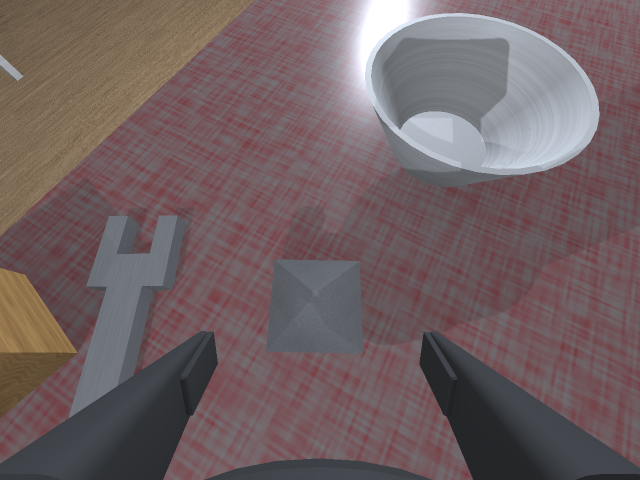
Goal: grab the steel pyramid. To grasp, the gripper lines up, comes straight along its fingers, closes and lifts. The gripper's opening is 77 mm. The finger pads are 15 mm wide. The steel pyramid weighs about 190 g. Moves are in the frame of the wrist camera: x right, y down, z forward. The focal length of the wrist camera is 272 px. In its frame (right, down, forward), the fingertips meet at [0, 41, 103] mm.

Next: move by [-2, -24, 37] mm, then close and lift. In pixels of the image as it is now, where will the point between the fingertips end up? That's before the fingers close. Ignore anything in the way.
[315, 271]

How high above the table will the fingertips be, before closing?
22 mm

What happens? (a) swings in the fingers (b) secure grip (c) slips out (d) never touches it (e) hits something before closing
c

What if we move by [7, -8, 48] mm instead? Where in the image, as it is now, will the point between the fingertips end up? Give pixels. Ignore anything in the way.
[332, 299]

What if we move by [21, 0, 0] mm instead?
[373, 347]

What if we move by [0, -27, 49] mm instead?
[319, 264]

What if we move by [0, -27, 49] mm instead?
[319, 264]
